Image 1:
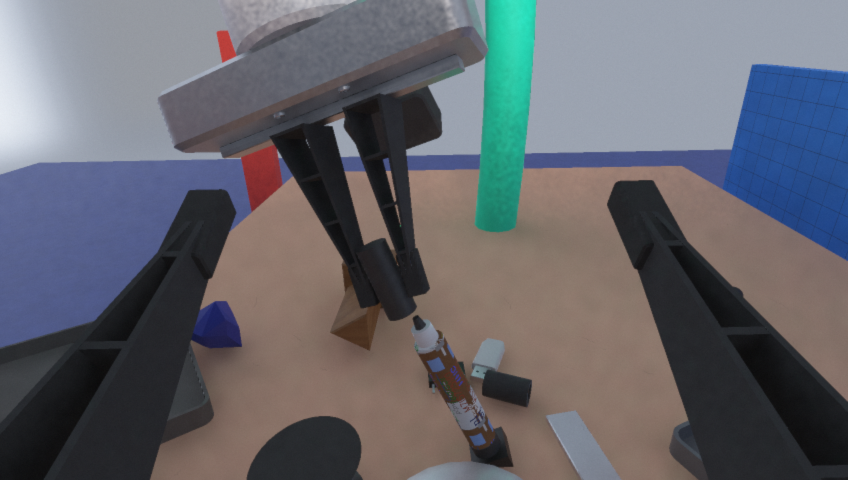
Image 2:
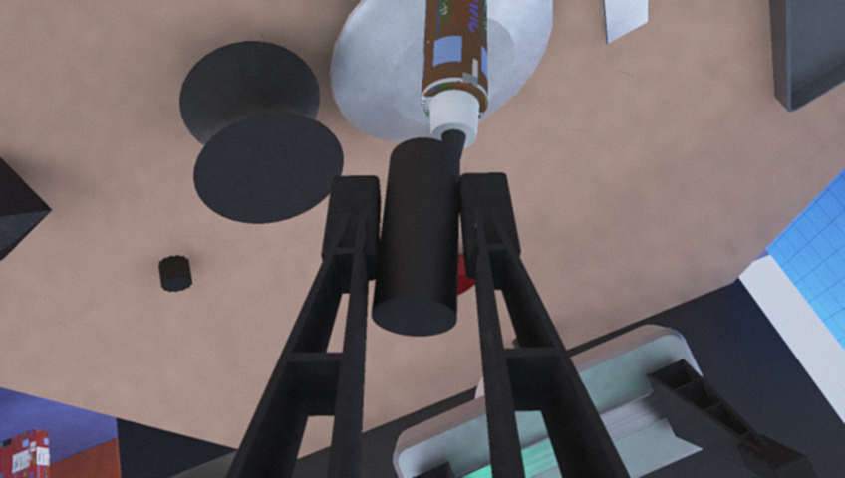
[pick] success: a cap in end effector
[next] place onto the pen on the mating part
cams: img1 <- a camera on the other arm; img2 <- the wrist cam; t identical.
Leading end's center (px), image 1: [402, 312]
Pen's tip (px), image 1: [415, 317]
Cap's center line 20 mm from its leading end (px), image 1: [386, 279]
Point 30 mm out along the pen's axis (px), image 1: [389, 269]
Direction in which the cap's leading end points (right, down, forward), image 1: [0.40, 0.89, 0.22]
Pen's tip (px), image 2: [453, 158]
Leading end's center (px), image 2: [425, 161]
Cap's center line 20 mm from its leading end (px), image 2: [420, 233]
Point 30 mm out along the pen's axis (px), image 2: [451, 278]
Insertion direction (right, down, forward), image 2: [0.04, -0.90, 0.42]
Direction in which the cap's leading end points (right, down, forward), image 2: [0.05, -0.82, 0.57]
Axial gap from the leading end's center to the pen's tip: 3.0 mm
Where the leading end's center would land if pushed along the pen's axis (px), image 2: [425, 150]
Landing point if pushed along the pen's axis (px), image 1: [405, 317]
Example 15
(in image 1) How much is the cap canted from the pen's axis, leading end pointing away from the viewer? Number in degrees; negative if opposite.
-9
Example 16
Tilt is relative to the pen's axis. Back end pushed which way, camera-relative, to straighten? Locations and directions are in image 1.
Toward the camera.
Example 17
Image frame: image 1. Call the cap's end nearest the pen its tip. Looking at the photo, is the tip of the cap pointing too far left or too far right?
It's pointing too far left.
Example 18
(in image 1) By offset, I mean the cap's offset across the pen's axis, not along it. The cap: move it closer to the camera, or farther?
Closer
